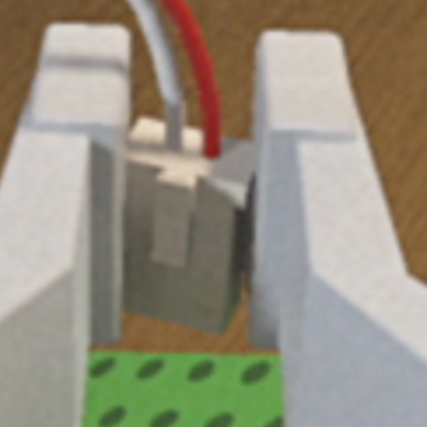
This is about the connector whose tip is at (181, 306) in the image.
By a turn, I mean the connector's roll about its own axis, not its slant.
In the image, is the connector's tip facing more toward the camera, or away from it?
away
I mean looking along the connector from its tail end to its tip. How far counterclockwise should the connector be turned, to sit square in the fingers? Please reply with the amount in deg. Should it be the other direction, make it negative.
18
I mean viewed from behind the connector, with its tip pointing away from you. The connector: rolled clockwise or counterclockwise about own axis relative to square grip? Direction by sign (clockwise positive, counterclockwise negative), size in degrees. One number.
18
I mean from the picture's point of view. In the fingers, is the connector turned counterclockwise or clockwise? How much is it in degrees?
clockwise, 18°
